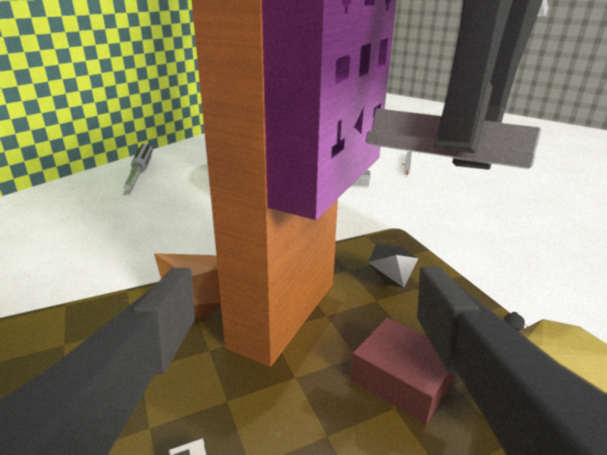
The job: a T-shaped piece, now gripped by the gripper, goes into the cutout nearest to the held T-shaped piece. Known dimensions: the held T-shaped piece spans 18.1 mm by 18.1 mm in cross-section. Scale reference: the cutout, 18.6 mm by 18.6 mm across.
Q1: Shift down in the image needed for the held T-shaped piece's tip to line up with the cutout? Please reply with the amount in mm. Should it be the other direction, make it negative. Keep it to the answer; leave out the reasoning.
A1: 8

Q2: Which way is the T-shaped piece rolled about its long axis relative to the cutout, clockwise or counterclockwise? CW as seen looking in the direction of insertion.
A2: clockwise

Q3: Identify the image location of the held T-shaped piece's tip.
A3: [372, 126]

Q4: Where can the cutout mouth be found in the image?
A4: [338, 137]

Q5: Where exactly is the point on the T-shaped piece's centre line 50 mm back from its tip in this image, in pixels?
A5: [475, 140]

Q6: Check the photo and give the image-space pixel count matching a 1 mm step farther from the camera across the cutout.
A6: 0.7

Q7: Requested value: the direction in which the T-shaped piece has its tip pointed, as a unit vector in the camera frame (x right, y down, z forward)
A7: [-0.89, -0.22, 0.39]

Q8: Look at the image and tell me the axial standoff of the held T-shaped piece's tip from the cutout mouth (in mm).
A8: 18 mm

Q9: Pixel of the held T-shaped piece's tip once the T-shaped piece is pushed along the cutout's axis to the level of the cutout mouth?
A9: [340, 121]

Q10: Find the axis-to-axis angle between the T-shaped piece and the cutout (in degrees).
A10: 1°
